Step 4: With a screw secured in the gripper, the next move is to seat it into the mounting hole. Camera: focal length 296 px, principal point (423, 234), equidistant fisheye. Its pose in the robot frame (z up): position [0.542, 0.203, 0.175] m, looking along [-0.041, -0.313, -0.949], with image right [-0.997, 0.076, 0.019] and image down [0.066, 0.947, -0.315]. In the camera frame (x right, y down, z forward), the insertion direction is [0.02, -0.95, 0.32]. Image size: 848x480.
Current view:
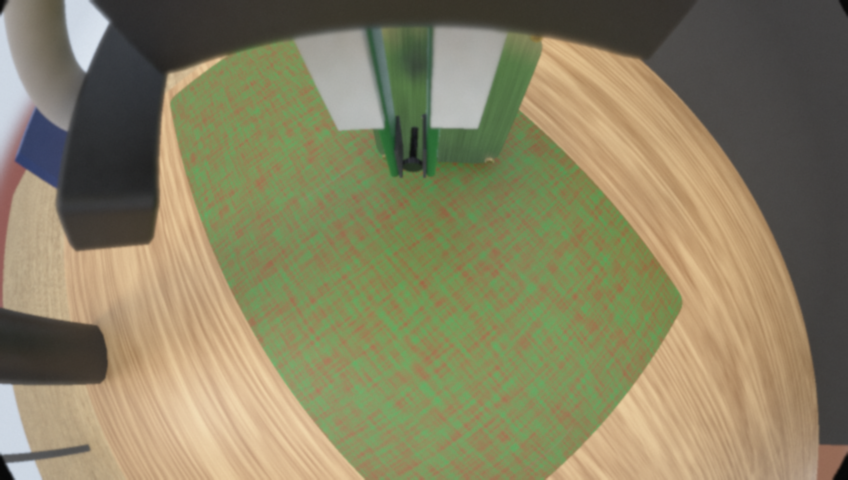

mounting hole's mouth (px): (427, 117)
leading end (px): (414, 128)
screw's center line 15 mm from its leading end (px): (413, 154)
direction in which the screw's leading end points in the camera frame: [0.04, -0.96, 0.26]
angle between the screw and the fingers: 85.7°
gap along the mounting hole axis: 17 mm
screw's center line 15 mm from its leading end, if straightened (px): (413, 153)
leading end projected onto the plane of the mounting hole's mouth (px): (416, 103)

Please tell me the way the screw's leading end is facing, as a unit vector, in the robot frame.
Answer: [-0.11, -0.99, 0.06]

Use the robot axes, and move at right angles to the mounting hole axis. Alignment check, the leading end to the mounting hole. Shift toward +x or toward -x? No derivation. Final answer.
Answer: -x

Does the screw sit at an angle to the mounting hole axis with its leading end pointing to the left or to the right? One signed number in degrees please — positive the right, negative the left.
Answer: 0.9

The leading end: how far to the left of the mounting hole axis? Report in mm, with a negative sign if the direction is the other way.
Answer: 6

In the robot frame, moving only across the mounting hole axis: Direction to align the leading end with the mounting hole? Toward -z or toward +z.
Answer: -z

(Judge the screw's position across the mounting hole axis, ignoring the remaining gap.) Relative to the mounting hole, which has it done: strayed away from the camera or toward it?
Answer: toward

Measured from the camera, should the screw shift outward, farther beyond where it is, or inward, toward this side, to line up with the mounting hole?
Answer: Outward

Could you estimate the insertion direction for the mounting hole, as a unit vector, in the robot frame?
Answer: [-0.10, -1.00, 0.00]
